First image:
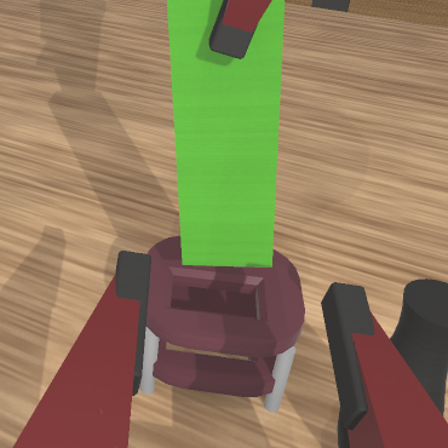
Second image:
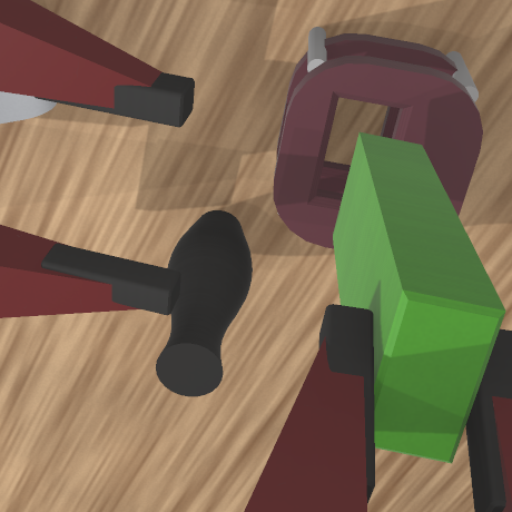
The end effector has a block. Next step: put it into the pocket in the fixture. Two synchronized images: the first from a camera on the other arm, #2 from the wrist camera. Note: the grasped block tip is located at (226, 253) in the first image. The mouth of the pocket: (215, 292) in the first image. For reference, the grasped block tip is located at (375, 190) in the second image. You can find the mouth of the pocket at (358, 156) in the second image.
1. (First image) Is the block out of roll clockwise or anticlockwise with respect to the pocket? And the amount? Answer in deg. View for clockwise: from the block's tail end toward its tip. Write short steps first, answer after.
Across its tip, its midline runs from (187, 252) to (267, 254)
Matched to the pocket, that would run from (187, 252) to (267, 253)
So it's rolled about 1° clockwise
So: 1° clockwise
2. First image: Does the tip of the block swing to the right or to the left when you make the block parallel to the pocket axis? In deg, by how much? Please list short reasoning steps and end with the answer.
Tip at (226, 253)
50 mm back along its center line: (226, 113)
If it were straight, that would be at (251, 113)
The difference has a component of 24.7 px to the left
At about 3.65 px/mm, that's 24.7 / 3.65 = 6.8 mm
Its tail end leans asin(6.8 / 50) = 8° that way, so its tip points to the right
So: 8° left
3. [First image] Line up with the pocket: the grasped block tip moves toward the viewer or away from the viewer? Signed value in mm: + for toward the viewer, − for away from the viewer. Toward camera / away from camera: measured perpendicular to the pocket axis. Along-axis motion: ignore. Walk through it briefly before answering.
The first image: tip at (226, 253), pocket at (215, 292)
The second image: tip at (375, 190), pocket at (358, 156)
Let g be the gap along the axis, d the offset away from the first image's camera, and s the offset to the right in the first image
s ≈ 1.4 mm
In the first image it looks 13.1 mm out along the axis: 0.74 g + 0.67 d = 13.1
In the second image it looks 3.5 mm across the axis (right is positive): 0.91 d - 0.41 s = 3.5
Solving: g = 13.6 mm, d = 4.5 mm
So: 4.5
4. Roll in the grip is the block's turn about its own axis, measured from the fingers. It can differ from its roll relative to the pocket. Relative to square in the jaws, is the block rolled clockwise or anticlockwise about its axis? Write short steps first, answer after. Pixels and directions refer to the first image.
Across its tip, its midline runs from (187, 252) to (267, 254)
Square in the fingers, that would run from (187, 253) to (267, 252)
So it's rolled about 4° clockwise
So: Clockwise
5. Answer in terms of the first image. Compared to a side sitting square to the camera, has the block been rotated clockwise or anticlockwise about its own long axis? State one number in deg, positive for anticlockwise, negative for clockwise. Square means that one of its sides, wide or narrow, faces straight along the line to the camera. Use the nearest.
-1
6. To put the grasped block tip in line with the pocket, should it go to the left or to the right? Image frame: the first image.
Left
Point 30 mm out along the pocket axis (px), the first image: (227, 219)
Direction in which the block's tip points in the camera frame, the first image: [0.11, 0.84, 0.53]
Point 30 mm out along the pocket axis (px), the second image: (363, 212)
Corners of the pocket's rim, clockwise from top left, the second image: (339, 100), (403, 111), (376, 210), (316, 199)
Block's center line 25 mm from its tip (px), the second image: (386, 228)
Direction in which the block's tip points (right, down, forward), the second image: [0.07, -0.36, 0.93]
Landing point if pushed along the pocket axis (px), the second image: (372, 166)
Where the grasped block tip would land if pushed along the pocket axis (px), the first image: (221, 284)
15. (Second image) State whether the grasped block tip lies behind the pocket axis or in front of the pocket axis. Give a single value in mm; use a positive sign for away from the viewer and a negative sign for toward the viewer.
3.2
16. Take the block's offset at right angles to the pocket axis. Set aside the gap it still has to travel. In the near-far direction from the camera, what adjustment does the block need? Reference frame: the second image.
Move it nearer the camera.
